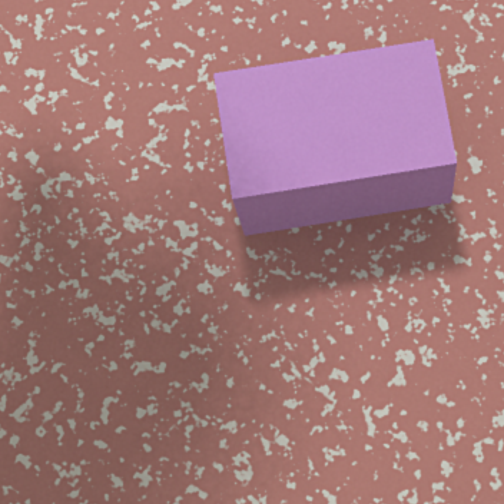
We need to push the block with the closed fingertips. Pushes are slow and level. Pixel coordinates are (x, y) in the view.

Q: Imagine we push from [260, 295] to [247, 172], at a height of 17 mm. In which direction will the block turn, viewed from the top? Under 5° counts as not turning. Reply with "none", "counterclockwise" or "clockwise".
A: clockwise
